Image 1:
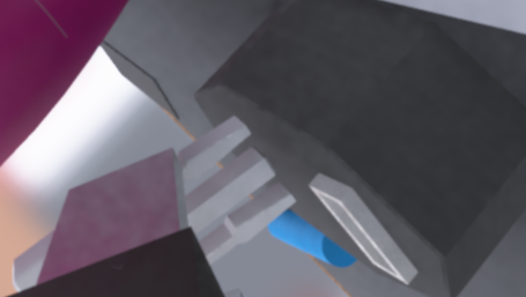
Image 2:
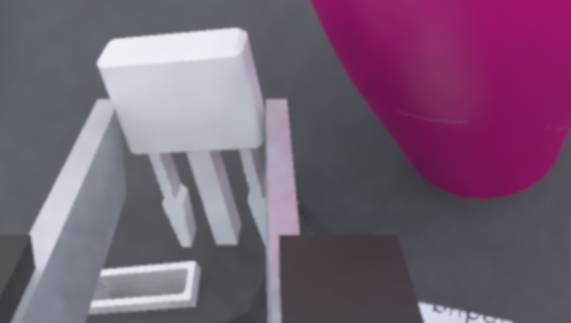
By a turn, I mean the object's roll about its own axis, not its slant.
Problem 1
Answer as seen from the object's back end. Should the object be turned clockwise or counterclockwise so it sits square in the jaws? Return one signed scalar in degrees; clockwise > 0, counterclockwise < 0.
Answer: -8
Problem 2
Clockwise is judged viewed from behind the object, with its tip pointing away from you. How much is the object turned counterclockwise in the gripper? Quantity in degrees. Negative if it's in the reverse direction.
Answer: -8
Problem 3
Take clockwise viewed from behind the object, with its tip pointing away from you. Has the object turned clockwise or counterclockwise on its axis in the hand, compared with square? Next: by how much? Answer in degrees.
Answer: 8 degrees clockwise
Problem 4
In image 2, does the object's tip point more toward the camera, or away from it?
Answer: away
